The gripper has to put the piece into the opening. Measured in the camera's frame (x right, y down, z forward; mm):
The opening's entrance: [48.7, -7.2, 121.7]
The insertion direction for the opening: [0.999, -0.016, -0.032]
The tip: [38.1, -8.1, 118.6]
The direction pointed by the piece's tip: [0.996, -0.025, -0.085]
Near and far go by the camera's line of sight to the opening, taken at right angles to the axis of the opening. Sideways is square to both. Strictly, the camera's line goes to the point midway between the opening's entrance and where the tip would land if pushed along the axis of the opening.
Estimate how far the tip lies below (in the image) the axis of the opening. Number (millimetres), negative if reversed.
-1
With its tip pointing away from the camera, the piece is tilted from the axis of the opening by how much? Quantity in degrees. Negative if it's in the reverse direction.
-3
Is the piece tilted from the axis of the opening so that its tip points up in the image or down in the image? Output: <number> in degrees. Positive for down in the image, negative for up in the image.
-1
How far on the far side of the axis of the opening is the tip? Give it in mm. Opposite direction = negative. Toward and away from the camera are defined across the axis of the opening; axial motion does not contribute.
-3
